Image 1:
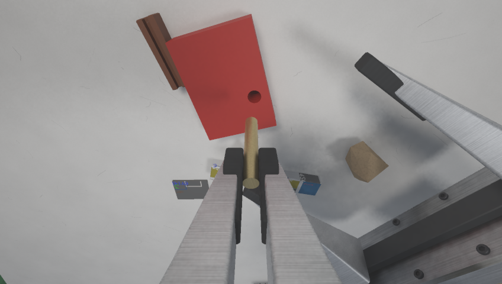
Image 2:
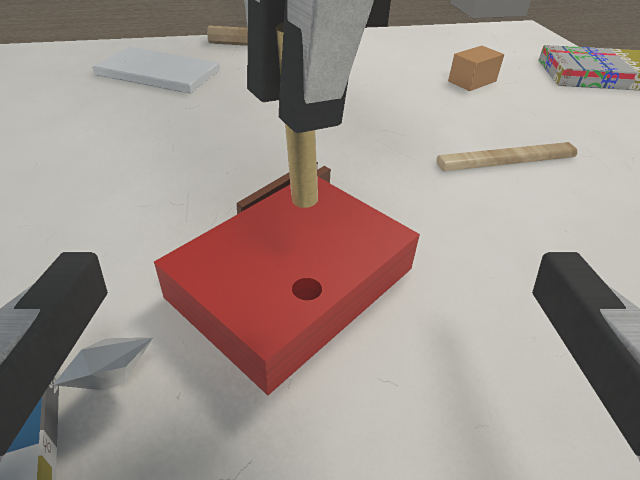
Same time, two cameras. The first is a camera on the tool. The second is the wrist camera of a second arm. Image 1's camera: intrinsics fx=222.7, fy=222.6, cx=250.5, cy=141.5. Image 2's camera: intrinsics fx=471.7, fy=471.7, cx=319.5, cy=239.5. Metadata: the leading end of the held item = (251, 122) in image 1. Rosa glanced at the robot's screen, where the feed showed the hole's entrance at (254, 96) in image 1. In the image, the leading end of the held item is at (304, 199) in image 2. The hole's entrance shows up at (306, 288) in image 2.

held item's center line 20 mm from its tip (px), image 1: (251, 148)
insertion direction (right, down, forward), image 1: [0.01, -0.58, 0.82]
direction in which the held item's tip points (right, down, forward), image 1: [0.01, -0.64, 0.77]
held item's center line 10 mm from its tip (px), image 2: (302, 164)
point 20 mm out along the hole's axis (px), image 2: (308, 235)
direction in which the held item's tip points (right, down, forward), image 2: [0.03, 0.71, 0.70]
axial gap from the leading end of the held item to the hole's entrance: 30.5 mm
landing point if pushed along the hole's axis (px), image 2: (302, 285)
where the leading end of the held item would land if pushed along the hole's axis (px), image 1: (251, 97)
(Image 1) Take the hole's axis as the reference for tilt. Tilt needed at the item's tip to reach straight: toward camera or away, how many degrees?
Away, 4.7°
